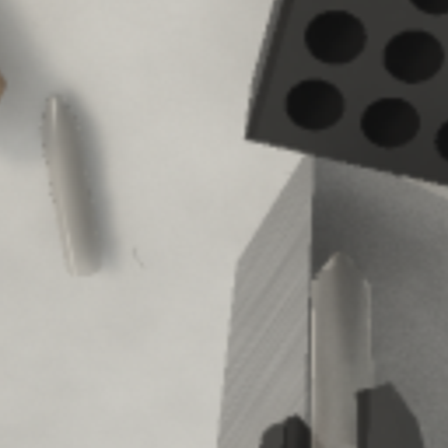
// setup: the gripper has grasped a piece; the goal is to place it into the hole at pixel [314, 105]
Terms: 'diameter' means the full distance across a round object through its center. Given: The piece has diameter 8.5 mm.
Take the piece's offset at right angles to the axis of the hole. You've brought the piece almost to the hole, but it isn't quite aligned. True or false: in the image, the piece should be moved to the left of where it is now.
True
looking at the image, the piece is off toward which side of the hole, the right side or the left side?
the right side
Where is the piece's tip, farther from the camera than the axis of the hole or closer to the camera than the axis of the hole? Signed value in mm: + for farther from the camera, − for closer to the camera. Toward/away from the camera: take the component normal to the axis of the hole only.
3.2
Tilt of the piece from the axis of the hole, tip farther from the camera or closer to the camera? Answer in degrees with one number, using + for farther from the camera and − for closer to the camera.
-0.1
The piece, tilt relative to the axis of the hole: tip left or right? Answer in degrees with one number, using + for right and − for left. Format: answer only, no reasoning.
-0.5
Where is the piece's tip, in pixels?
(340, 256)
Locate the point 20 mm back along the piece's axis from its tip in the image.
(341, 342)
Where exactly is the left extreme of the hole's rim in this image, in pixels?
(284, 104)
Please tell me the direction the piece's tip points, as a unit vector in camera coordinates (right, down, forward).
[-0.04, -0.54, 0.84]
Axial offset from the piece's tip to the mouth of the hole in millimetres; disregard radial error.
40.7 mm
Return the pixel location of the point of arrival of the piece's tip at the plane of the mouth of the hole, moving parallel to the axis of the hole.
(340, 120)
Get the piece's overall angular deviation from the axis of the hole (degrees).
0.5
